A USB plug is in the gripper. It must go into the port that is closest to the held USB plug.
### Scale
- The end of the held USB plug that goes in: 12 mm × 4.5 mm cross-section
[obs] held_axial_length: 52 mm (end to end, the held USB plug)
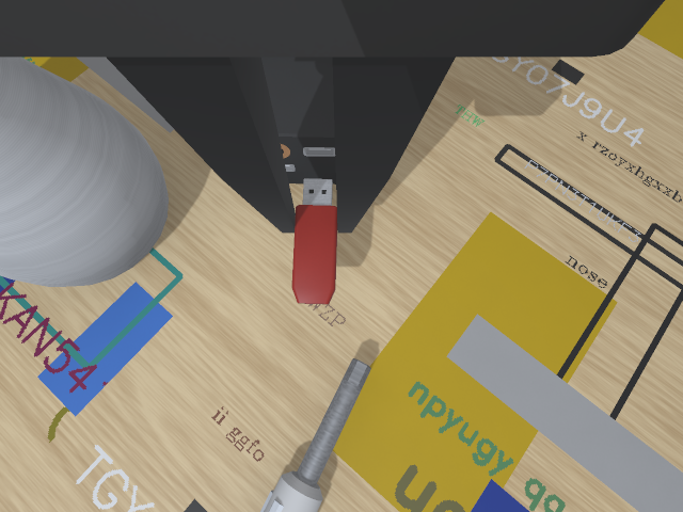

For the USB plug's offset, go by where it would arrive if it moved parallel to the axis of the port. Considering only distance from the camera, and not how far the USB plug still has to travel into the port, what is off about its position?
It is too close to the camera
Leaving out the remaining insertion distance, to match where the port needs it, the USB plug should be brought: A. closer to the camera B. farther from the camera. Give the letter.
B
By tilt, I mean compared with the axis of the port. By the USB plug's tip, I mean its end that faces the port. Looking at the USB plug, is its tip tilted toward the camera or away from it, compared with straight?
toward
